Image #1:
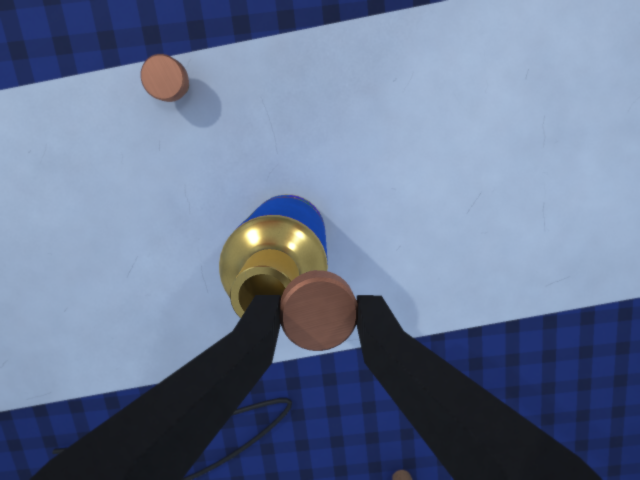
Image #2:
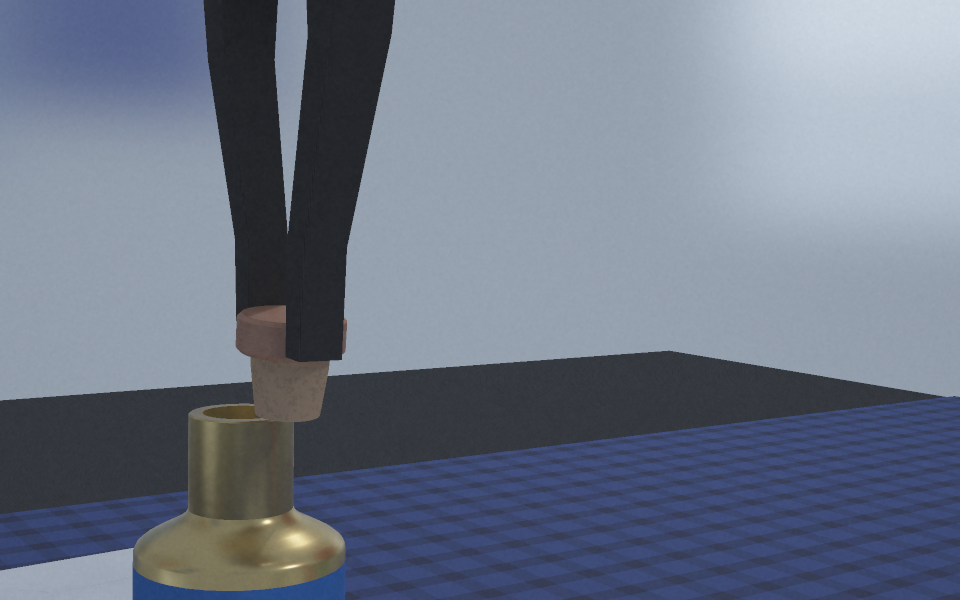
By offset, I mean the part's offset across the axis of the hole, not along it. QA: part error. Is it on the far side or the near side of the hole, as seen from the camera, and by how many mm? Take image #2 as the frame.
Near side, 17.2 mm
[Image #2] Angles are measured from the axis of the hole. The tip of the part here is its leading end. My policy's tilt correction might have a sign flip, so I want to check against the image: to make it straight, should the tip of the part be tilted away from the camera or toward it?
The tip should be tilted toward the camera.
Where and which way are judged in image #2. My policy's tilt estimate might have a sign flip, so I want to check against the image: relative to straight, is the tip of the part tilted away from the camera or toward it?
The tip is tilted away from the camera.
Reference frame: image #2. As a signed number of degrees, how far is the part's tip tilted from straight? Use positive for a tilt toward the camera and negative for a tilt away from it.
-4°
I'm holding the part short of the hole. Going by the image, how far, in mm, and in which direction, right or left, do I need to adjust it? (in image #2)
10.7 mm, left
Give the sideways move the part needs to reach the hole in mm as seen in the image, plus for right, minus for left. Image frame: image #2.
-10.7 mm
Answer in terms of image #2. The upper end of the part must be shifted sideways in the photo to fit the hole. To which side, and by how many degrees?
Left, 2°
